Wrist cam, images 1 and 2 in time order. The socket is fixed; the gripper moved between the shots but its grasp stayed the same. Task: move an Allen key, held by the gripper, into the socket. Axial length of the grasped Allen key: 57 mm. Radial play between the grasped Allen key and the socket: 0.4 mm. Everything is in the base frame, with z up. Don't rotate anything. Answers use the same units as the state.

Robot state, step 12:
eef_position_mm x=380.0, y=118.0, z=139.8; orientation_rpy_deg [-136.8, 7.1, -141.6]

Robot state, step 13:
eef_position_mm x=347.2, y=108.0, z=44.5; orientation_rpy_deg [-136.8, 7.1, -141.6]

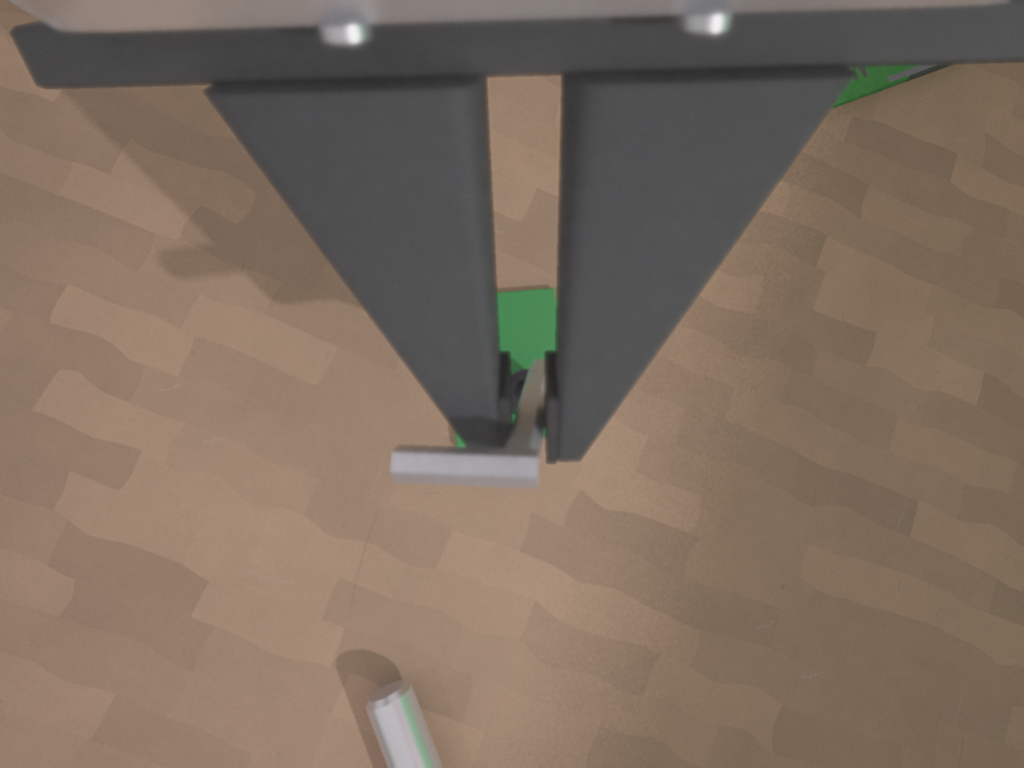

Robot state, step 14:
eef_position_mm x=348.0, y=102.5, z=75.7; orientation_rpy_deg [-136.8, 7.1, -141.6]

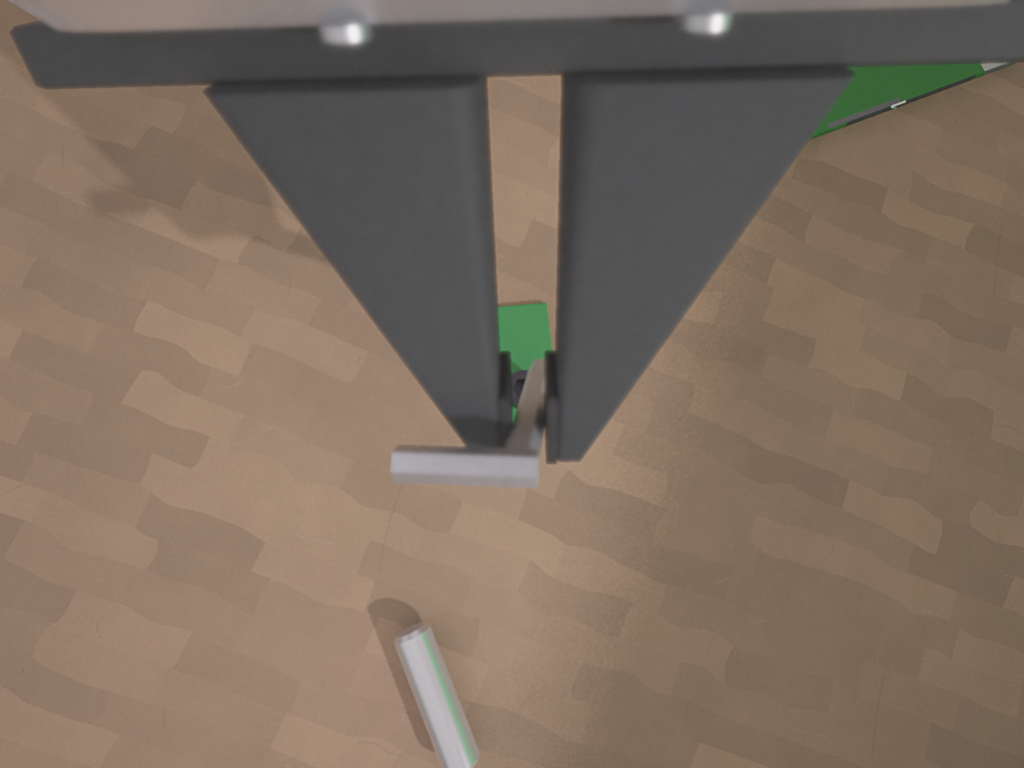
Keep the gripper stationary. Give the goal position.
x=348.0, y=102.5, z=75.7
